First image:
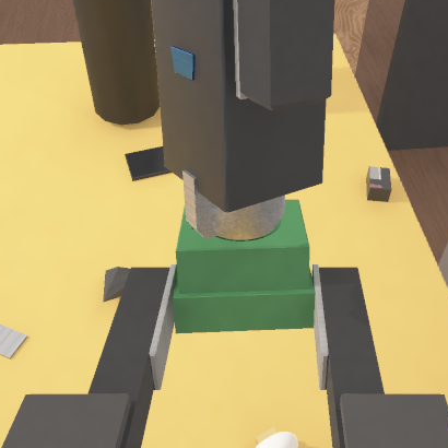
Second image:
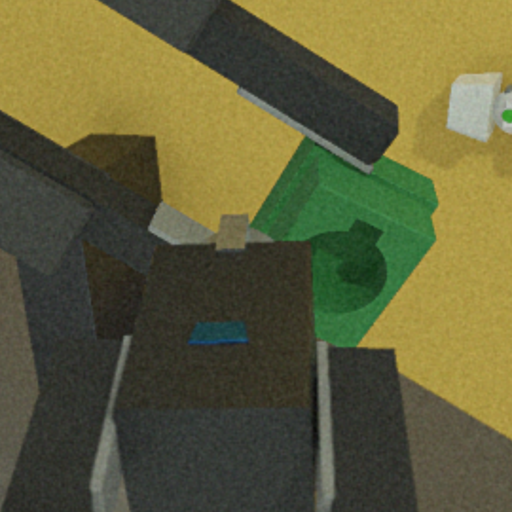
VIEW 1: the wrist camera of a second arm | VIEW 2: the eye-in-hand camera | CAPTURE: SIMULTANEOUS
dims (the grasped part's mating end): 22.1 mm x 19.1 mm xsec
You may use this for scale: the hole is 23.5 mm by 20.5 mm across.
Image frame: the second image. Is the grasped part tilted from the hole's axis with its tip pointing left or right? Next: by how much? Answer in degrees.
1 deg right
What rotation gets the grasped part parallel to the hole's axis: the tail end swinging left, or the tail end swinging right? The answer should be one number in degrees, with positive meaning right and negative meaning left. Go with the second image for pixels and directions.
1
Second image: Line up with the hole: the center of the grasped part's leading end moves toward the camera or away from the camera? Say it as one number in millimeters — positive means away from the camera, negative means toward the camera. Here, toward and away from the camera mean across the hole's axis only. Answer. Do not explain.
10.3
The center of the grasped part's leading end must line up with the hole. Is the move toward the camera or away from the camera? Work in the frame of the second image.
away
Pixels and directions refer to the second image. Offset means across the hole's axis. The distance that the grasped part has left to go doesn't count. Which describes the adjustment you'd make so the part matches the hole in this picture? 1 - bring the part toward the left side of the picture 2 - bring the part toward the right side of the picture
2
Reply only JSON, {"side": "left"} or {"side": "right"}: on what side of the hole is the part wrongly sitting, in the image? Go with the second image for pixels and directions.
{"side": "left"}
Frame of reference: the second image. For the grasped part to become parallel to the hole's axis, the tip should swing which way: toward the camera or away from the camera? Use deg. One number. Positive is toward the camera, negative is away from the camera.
0
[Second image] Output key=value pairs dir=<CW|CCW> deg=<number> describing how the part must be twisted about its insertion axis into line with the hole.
dir=CW deg=32
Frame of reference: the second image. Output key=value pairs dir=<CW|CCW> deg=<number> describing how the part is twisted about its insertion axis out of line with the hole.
dir=CCW deg=32
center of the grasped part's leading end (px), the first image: (242, 221)
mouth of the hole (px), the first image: (242, 222)
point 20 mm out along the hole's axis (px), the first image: (240, 151)
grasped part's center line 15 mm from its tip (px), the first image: (240, 160)
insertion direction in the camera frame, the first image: [0.01, 0.92, 0.39]
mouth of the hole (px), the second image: (336, 273)
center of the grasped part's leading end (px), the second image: (241, 262)
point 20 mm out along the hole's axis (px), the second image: (341, 334)
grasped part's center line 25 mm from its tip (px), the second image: (231, 345)
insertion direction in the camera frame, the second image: [0.04, -0.51, 0.86]
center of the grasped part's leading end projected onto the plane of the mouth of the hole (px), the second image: (243, 230)
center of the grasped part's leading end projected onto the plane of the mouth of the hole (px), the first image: (243, 265)
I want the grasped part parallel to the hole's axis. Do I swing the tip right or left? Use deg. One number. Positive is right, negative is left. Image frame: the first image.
0
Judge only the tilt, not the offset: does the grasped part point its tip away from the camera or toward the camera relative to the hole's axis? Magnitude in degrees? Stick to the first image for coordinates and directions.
1 deg away
